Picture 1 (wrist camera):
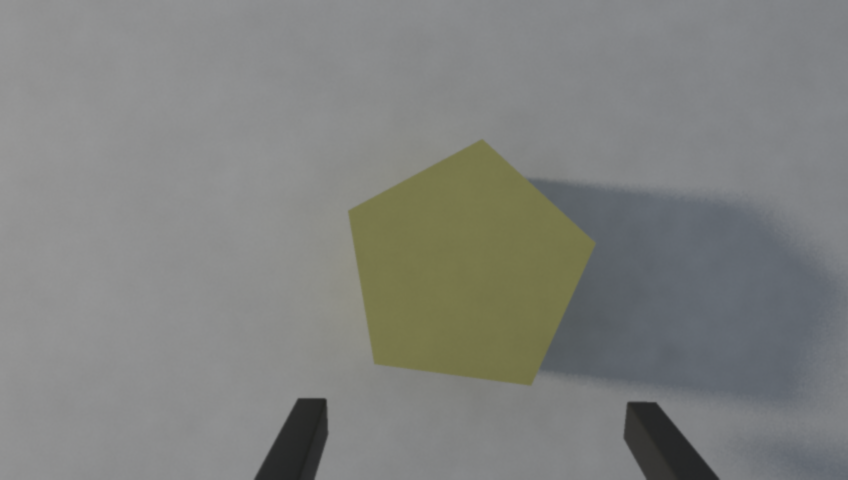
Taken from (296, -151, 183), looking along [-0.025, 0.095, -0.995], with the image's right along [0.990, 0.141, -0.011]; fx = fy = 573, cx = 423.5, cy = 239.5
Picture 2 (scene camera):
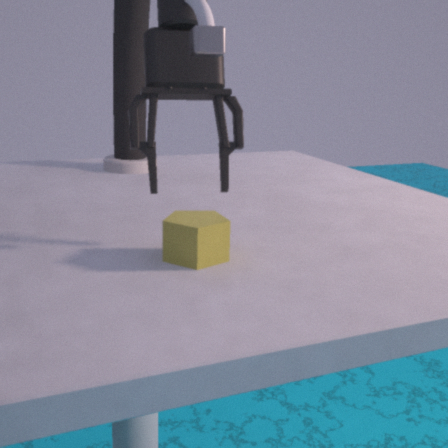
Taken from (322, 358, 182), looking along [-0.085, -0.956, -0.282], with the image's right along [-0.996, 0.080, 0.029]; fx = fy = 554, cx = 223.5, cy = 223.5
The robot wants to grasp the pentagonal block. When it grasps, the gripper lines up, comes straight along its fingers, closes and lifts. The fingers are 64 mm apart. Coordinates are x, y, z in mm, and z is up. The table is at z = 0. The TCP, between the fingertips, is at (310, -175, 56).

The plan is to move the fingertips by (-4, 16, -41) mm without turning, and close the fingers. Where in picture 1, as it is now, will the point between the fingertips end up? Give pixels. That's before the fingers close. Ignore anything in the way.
(458, 331)

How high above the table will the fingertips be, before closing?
16 mm

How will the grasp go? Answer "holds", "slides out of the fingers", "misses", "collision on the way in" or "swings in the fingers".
holds

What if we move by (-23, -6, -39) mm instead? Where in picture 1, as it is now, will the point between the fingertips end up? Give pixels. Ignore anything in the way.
(382, 399)

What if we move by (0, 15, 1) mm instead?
(485, 348)
